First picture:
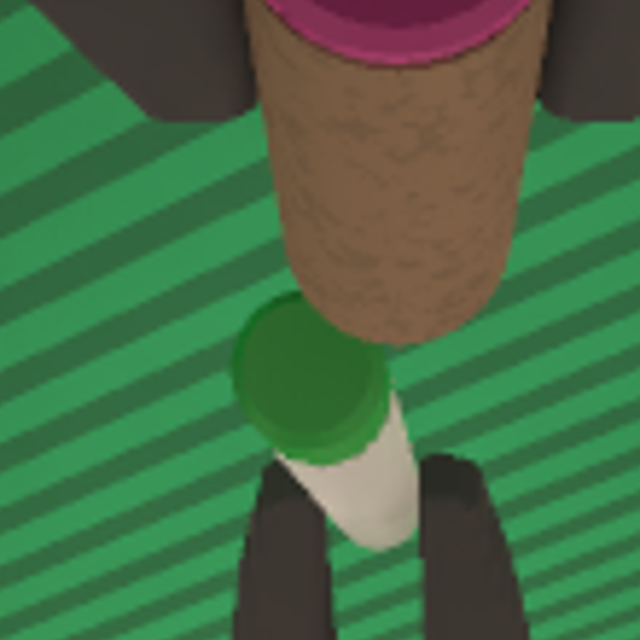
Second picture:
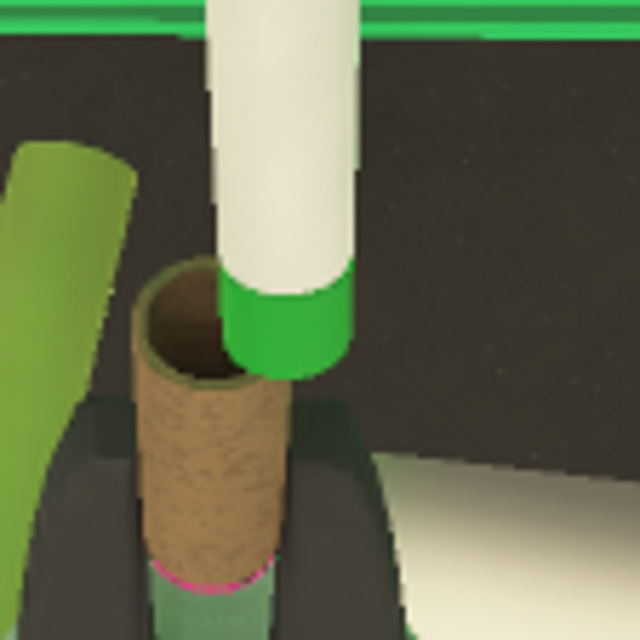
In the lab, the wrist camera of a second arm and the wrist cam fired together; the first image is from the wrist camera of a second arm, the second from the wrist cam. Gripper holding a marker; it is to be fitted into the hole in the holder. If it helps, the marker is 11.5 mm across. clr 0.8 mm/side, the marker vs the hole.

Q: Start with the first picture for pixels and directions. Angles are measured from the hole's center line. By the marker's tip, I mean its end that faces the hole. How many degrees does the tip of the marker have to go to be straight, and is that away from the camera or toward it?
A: 7°, away from the camera
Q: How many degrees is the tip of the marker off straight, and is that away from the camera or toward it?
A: 7°, toward the camera
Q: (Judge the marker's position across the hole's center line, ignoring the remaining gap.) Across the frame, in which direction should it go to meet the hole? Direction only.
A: right
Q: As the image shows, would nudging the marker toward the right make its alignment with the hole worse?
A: No
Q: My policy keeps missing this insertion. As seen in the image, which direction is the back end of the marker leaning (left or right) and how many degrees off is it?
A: Right, 3 degrees
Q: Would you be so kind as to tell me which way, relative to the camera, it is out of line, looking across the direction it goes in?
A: Toward the camera
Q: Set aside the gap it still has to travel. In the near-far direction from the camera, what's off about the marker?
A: It's too near the camera.
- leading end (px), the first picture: (306, 367)
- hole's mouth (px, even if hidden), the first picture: (397, 231)
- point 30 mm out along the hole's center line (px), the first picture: (397, 363)
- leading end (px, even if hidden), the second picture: (286, 337)
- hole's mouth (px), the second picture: (213, 322)
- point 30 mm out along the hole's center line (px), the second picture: (214, 118)
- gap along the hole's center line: 8.0 mm
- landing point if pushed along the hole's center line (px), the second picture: (283, 385)
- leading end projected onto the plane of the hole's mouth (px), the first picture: (301, 332)
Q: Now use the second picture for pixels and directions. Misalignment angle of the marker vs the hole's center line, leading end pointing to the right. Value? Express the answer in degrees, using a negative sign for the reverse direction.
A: +3
